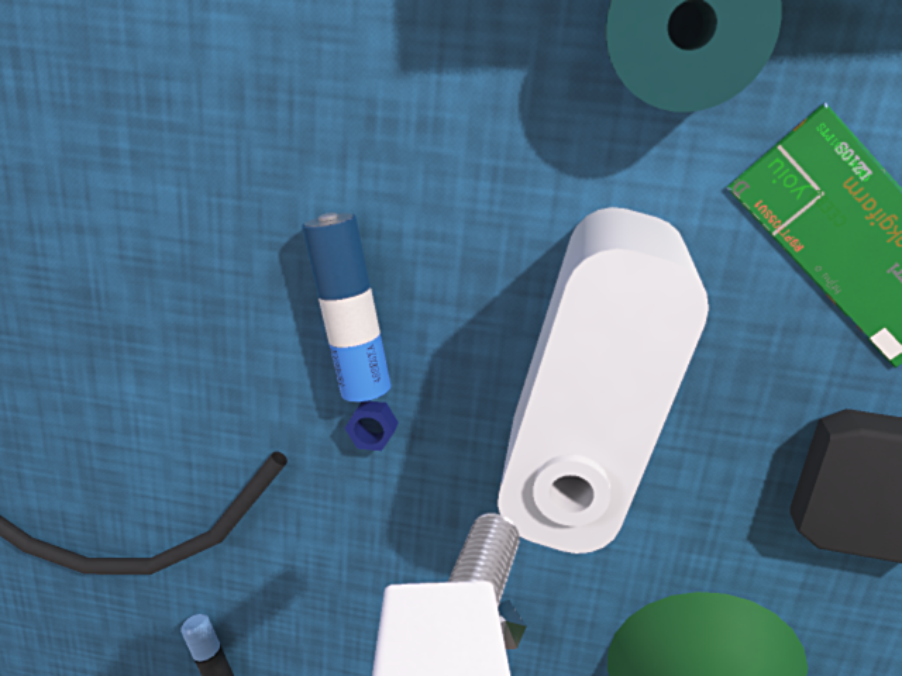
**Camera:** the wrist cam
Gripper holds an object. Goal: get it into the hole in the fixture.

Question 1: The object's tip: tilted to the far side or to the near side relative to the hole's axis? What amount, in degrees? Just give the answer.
0 degrees
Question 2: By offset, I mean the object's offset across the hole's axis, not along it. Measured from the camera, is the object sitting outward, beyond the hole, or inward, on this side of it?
Inward
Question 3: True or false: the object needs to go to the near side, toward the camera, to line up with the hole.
False
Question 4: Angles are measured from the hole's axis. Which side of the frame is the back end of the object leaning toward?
Left
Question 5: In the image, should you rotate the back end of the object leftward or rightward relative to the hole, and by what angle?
Rightward, 7°
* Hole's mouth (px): (571, 494)
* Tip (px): (495, 533)
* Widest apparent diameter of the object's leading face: 49 px
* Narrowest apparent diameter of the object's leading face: 38 px
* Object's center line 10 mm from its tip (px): (483, 565)
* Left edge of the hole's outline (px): (549, 491)
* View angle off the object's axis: 39 degrees
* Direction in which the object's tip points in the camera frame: [0.28, -0.37, 0.89]
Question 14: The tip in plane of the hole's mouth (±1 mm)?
No
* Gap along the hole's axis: 28.2 mm
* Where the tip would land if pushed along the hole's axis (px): (509, 458)
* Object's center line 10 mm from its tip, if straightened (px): (489, 565)
